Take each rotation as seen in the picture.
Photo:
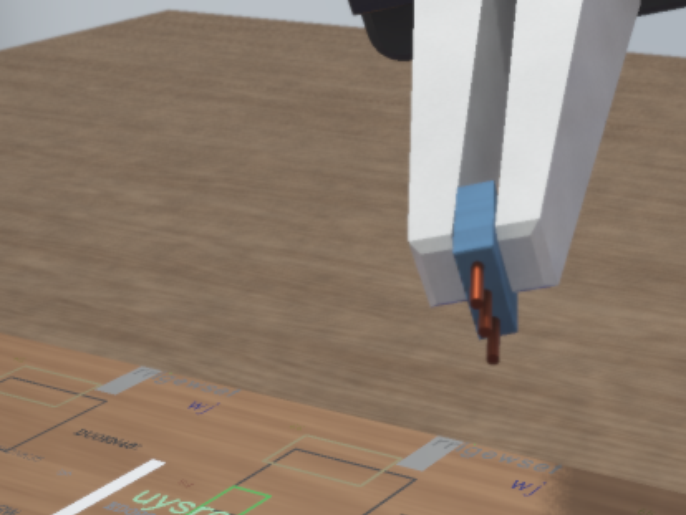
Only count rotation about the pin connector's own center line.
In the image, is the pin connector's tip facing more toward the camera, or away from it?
Toward
